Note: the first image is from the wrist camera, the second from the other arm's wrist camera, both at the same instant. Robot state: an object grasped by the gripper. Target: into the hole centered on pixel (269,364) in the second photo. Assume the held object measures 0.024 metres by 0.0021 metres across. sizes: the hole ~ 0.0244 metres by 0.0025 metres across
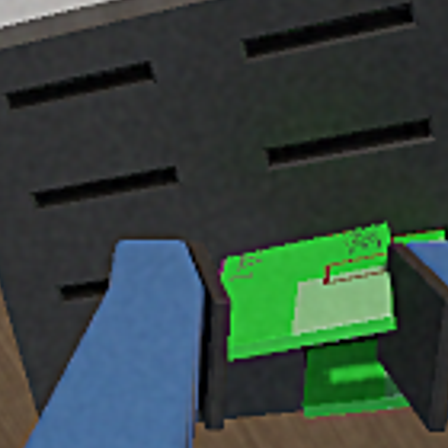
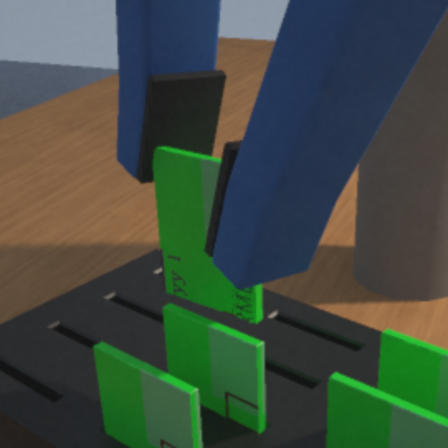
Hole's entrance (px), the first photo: [346, 144]
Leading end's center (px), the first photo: [304, 247]
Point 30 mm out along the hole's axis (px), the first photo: [343, 209]
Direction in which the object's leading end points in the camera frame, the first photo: [0.28, -0.39, 0.88]
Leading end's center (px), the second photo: [211, 305]
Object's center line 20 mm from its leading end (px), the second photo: [206, 216]
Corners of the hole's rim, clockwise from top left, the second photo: [223, 348], [230, 343], [318, 381], [311, 387]
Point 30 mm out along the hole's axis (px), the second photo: [267, 241]
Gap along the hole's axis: 16.8 mm
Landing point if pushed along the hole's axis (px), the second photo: [215, 372]
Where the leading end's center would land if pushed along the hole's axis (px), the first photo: [309, 209]

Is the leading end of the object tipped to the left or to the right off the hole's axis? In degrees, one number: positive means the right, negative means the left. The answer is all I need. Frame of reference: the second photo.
0

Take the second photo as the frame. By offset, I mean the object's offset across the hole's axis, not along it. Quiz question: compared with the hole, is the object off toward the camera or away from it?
Toward it

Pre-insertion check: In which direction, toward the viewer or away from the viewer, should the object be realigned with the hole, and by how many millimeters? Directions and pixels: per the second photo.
Away from the viewer, 2.3 mm

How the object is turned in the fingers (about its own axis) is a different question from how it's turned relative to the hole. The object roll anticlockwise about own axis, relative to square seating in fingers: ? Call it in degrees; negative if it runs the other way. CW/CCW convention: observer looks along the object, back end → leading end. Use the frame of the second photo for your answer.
20

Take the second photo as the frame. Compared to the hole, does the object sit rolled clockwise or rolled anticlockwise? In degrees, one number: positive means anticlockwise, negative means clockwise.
4

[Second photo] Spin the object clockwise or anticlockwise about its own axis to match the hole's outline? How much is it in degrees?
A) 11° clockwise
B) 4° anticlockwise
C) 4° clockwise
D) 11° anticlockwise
C

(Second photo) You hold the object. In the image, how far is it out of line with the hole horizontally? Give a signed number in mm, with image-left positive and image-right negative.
+11.8 mm
